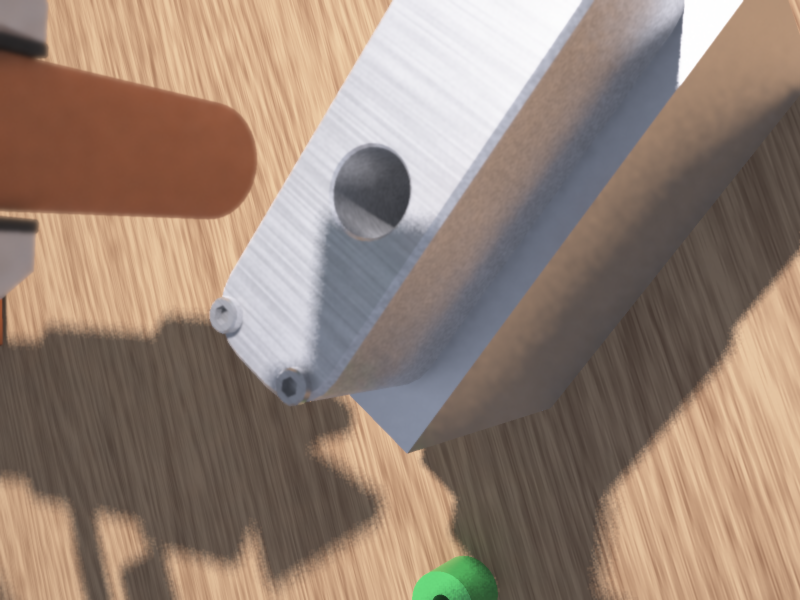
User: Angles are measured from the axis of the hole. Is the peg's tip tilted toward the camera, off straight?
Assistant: No.

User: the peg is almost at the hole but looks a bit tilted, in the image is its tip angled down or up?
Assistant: its tip is angled up.
